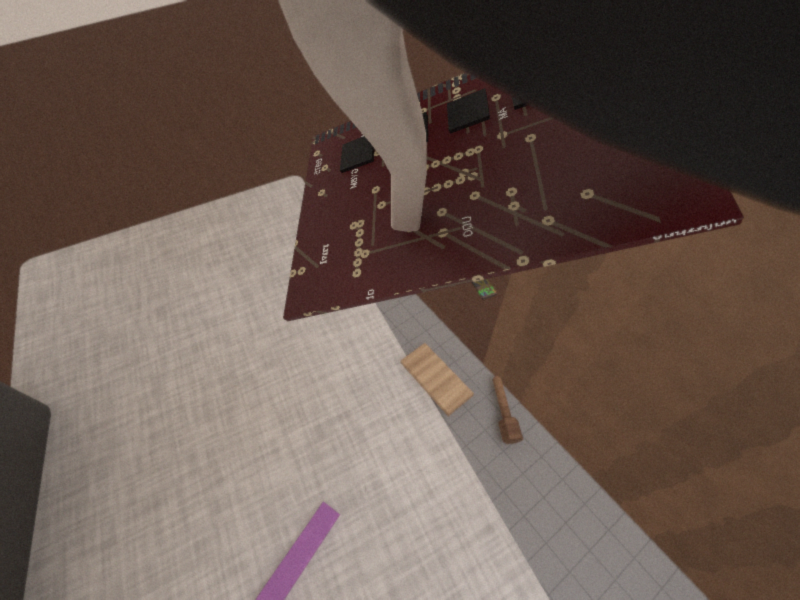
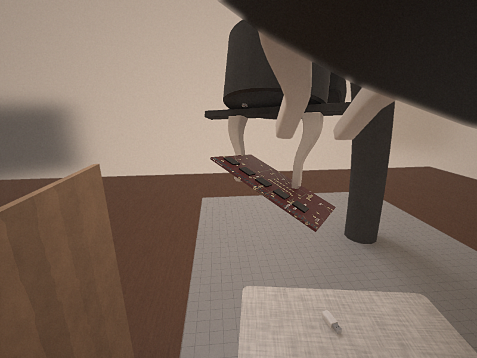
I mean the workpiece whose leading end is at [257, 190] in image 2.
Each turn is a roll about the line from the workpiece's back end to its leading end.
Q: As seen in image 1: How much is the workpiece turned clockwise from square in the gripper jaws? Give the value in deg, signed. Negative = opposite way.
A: -26
